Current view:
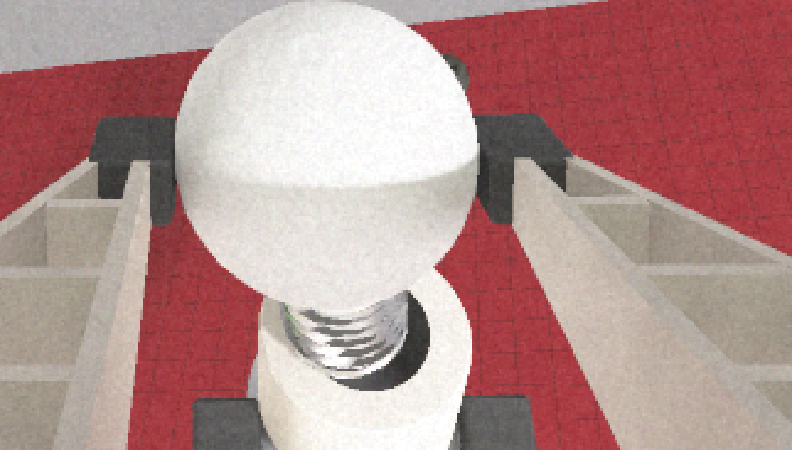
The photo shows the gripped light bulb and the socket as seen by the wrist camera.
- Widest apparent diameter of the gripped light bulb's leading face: 114 px
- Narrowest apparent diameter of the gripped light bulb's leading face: 104 px
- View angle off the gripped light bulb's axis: 30 degrees
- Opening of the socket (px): (364, 328)
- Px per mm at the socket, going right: 7.5
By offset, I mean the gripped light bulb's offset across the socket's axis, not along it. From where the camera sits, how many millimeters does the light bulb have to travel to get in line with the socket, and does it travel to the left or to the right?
2.6 mm, to the right
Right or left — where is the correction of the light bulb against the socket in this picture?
Right
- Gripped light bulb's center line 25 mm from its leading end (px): (332, 214)
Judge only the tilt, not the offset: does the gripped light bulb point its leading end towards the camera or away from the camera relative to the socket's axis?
Away
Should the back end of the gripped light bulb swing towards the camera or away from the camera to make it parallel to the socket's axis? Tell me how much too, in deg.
2 degrees away
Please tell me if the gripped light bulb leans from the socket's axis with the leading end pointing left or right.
Right
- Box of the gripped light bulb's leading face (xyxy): [289, 271, 403, 376]
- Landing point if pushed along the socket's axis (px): (345, 326)
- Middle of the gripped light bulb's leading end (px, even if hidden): (345, 322)
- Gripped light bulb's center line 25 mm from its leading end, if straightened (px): (357, 212)
